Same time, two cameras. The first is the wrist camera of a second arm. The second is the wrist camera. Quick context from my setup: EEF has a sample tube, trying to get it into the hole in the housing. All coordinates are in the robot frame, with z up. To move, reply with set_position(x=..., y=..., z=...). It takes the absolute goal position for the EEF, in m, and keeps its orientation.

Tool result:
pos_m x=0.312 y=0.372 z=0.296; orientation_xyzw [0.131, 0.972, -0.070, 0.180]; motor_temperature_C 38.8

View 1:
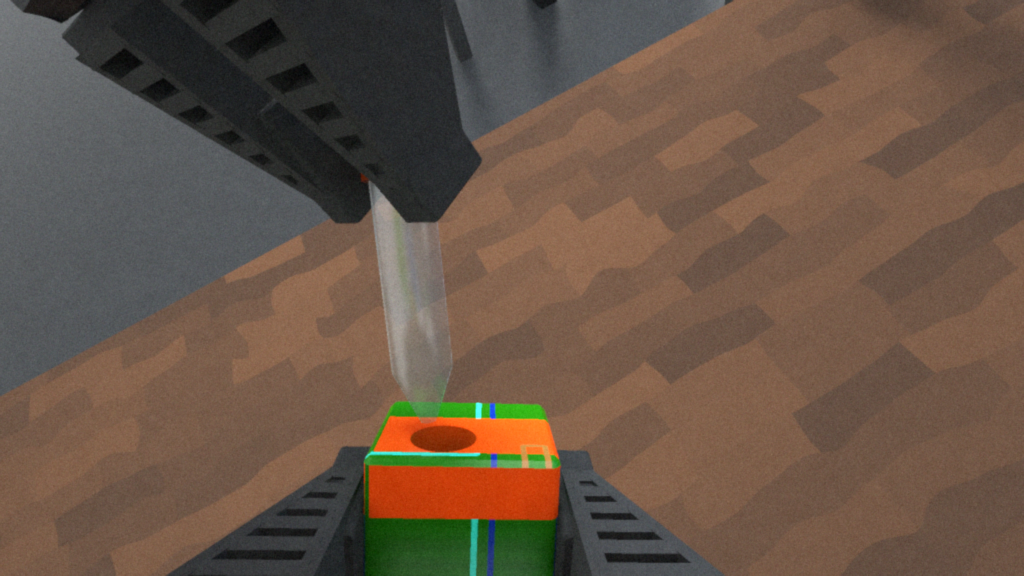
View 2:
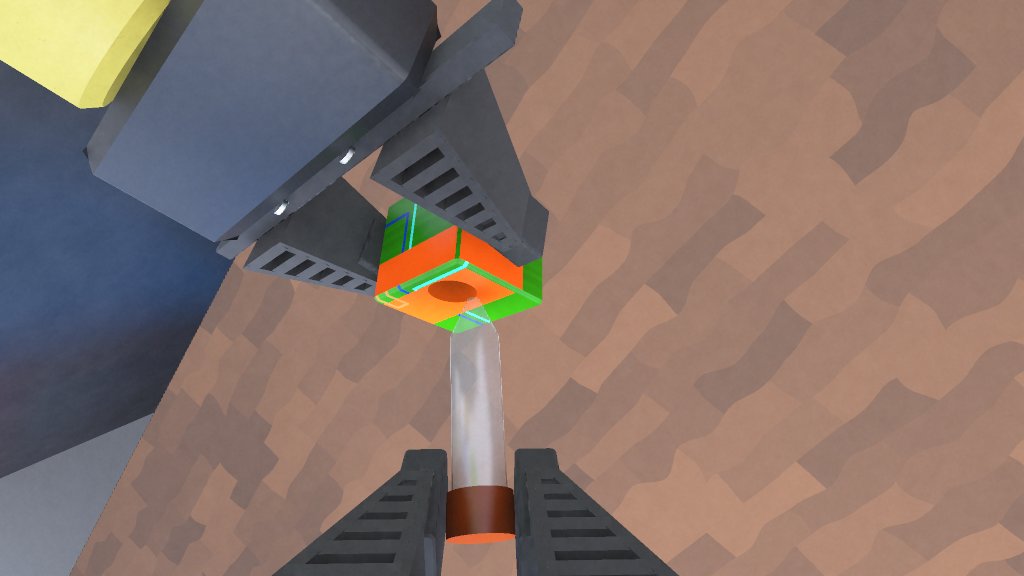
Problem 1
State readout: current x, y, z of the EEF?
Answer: x=0.312 y=0.372 z=0.296
